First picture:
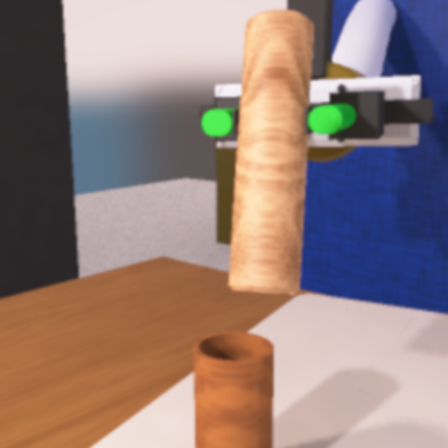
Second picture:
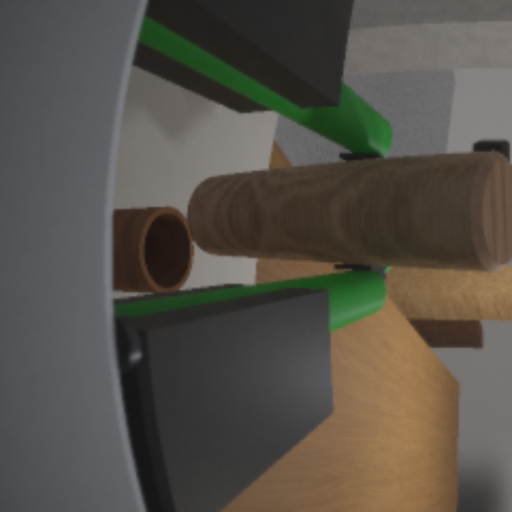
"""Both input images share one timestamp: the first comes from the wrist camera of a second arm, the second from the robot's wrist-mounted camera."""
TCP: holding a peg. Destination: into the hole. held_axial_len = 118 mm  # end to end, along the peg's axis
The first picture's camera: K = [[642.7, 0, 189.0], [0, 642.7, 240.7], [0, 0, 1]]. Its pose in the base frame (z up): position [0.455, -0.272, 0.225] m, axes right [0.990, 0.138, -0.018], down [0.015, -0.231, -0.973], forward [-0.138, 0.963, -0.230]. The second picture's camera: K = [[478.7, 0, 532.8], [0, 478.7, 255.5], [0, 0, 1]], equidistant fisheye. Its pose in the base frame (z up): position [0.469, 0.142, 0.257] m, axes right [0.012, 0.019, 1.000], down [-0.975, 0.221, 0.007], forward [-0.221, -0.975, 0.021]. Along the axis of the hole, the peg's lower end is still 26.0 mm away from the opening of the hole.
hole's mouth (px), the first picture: (233, 346)
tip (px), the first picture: (263, 292)
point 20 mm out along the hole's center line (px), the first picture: (233, 302)
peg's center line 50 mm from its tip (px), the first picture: (270, 175)
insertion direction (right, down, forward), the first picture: [0.02, 0.97, 0.23]
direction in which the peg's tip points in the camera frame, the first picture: [-0.07, 0.99, -0.09]
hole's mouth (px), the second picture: (168, 250)
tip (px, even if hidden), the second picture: (216, 215)
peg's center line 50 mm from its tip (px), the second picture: (303, 213)
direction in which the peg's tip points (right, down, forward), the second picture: [-0.95, -0.04, 0.31]
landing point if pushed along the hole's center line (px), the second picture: (168, 217)
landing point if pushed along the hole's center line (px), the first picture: (263, 349)
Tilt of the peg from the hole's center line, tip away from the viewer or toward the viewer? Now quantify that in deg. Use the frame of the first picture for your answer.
toward, 19°
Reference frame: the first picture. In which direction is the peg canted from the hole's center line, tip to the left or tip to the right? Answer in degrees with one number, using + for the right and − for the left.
-3
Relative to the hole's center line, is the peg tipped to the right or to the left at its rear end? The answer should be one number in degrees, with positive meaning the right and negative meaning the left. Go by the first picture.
3
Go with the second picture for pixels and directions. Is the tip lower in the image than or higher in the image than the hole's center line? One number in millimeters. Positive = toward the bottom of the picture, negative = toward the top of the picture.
-13.1
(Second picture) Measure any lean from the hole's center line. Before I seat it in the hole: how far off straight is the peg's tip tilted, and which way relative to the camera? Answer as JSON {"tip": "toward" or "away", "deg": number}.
{"tip": "away", "deg": 19}
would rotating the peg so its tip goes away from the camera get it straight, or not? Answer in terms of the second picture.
no
